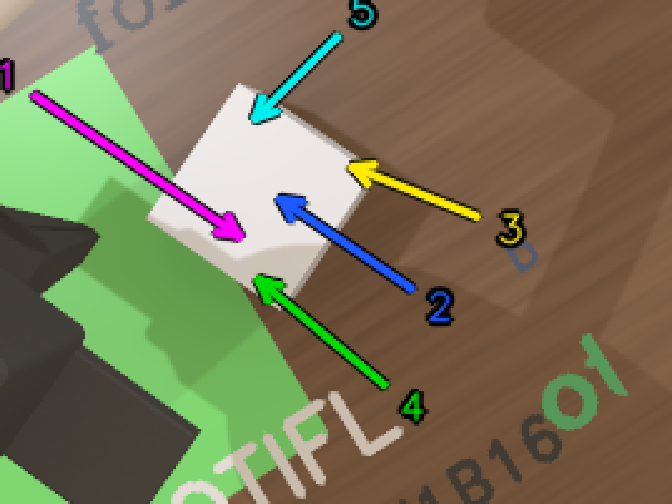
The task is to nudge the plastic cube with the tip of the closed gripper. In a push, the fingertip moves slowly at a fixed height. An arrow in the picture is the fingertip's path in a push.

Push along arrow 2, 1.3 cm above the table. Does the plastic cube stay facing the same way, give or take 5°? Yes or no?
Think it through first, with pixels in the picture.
The push goes from [411, 288] to [280, 199].
In the picture, it goes mostly left.
The center of mass is at [269, 194].
The push's line passes through the center of mass.
Pushing left, through the center of mass, slides it with almost no turn.
Answer: Yes
